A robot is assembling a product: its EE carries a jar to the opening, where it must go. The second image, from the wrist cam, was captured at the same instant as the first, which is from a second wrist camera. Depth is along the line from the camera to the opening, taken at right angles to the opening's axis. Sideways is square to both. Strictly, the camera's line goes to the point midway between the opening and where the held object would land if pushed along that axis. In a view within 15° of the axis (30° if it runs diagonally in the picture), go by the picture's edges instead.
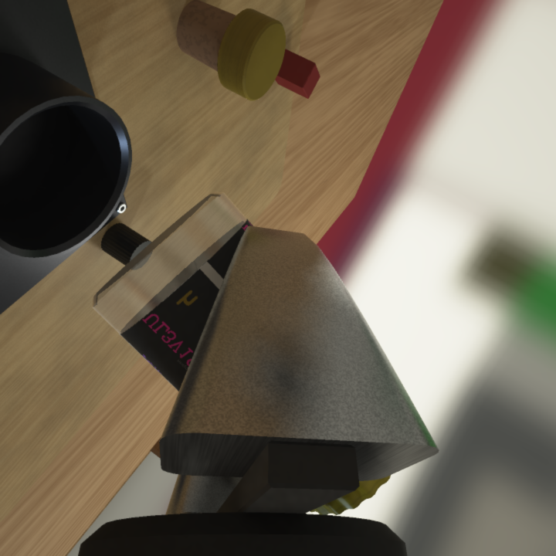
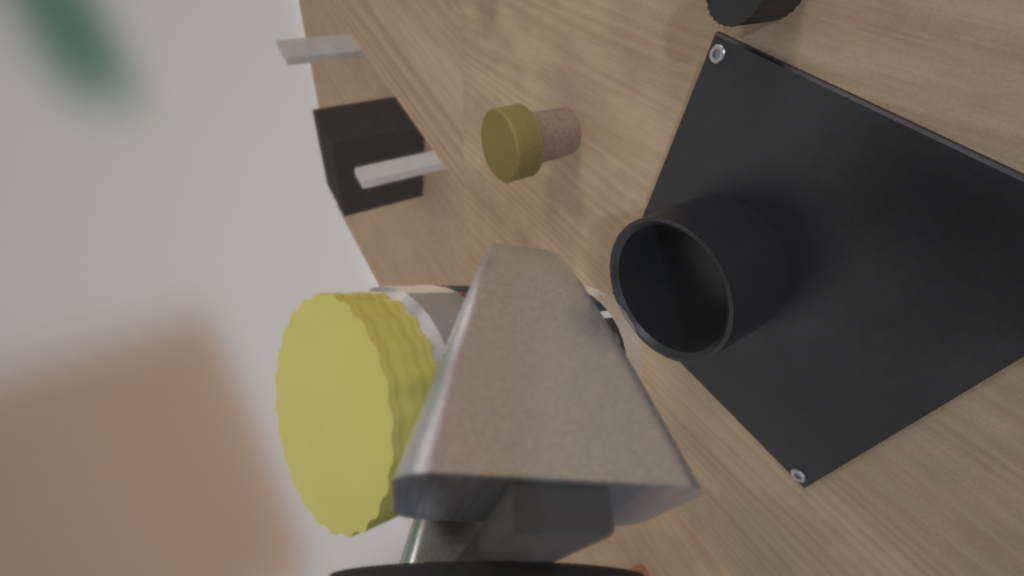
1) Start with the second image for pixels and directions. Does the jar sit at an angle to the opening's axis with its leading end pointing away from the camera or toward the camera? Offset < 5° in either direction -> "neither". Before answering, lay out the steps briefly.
If it were straight, the jar would be seen about 61° from end-on
It's seen about 34° from end-on
Its rear end leans 61 - 34 = 27° toward the camera, so its leading end points away from the camera
Final answer: away
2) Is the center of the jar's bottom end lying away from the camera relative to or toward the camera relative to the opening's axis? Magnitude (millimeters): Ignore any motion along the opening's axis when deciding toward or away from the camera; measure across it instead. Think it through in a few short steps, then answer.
The second image: leading end at (578, 355), opening at (663, 292)
The first image: leading end at (156, 243), opening at (66, 185)
Let g be the gap along the axis, d the offset away from the second image's camera, and s the offset downward in the second image
s ≈ 7.0 mm
In the second image it looks 37.3 mm out along the axis: 0.74 g + 0.67 d - 0.02 s = 37.3
In the first image it looks 28.9 mm out along the axis: 0.76 g - 0.42 d - 0.49 s = 28.9
Solving: g = 45.6 mm, d = 5.5 mm
Final answer: 5.5 mm away
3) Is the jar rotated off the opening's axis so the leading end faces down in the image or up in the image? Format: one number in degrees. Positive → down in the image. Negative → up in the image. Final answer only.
9
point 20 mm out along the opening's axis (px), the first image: (109, 212)
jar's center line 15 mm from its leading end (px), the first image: (189, 279)
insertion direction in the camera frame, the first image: [-0.84, -0.51, 0.20]
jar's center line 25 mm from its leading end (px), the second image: (537, 364)
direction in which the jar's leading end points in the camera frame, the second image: [0.65, -0.02, 0.76]
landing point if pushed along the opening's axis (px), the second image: (663, 311)
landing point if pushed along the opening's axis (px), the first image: (49, 175)
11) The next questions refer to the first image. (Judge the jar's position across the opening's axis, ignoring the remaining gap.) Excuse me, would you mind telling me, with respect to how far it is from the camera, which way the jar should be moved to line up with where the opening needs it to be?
Farther from the camera
